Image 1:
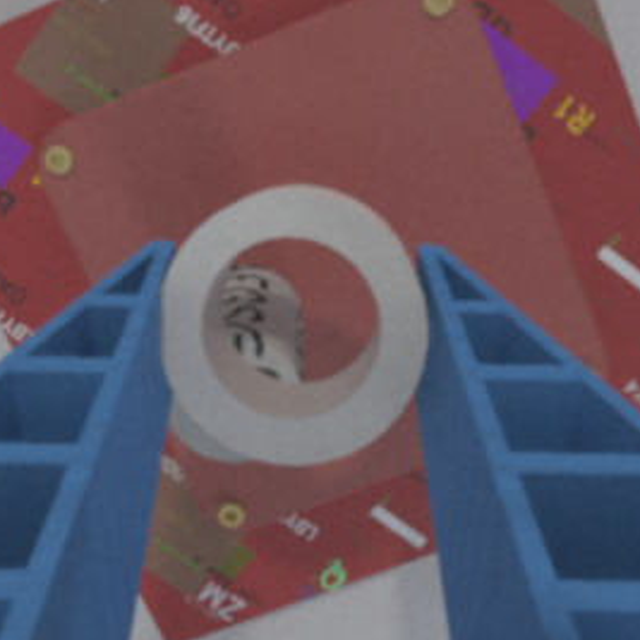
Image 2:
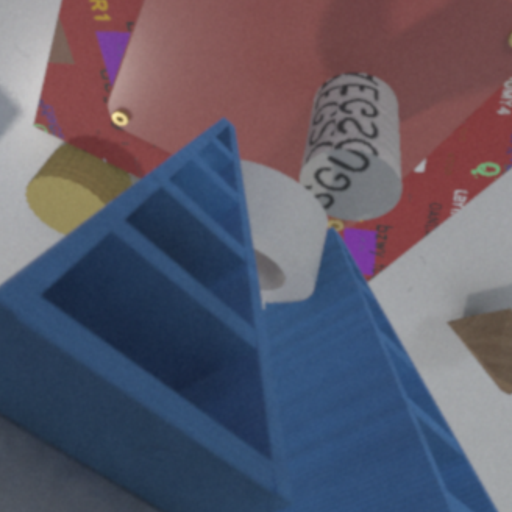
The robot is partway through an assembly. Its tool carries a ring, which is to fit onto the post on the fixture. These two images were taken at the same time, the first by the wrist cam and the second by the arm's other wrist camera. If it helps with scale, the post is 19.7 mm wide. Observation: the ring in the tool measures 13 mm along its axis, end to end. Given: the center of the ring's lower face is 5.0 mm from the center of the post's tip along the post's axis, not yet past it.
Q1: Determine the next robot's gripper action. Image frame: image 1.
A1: Tilt the ring's tail end 6° right and 11° farther from the camera, pivoting on its leading end. Shift the ring 7.7 mm left and 17.4 mm farther from the camera. Then push it straight on.
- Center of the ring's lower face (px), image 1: [299, 303]
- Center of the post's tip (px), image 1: [232, 398]
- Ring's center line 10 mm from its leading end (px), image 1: [292, 322]
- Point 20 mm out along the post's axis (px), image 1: [216, 493]
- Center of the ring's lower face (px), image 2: [251, 204]
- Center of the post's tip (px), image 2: [349, 186]
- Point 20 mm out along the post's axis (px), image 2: [342, 276]
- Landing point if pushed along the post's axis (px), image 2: [256, 186]
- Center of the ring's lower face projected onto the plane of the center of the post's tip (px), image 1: [299, 288]
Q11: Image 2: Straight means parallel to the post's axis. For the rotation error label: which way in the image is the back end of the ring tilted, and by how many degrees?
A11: Left, 5°
